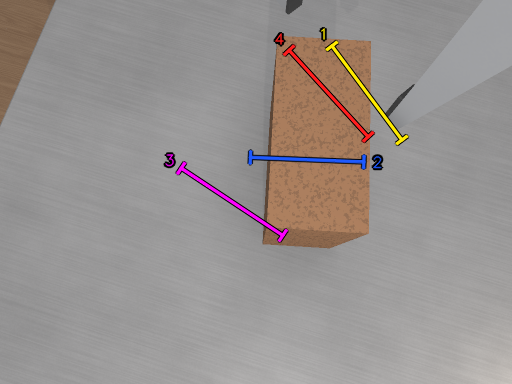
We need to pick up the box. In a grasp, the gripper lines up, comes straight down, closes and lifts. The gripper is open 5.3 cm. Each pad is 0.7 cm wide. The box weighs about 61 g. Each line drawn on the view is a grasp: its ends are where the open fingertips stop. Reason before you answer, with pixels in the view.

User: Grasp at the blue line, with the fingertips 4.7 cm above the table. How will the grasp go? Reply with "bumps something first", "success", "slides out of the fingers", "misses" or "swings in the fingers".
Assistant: Open fingertips: [250, 157] and [363, 161]
Way in: clear.
The fingers overlap it by 3.7 cm from their tips.
Width at the pads: 3.7 cm
Once gripped, the pads press on it head-on.
Weight: about 61 g
Center of mass: [307, 159], 0.3 cm horizontally from the middle of where it's gripped
The pads can hold that.
Answer: success
